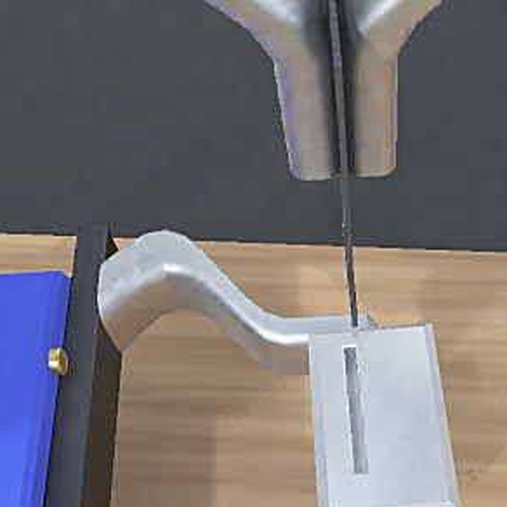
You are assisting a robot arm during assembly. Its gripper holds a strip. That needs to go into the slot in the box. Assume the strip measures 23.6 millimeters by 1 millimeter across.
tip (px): (350, 279)
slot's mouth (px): (355, 406)
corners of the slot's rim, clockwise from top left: (343, 346), (355, 345), (367, 472), (354, 473)
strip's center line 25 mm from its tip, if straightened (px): (342, 175)
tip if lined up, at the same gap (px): (353, 393)
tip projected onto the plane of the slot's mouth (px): (351, 295)
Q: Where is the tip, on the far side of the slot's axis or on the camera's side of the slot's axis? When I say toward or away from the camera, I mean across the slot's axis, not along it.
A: far side
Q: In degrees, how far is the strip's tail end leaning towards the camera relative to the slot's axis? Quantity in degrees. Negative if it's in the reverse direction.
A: 7
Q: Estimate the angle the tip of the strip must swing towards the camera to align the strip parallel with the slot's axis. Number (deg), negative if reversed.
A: 7
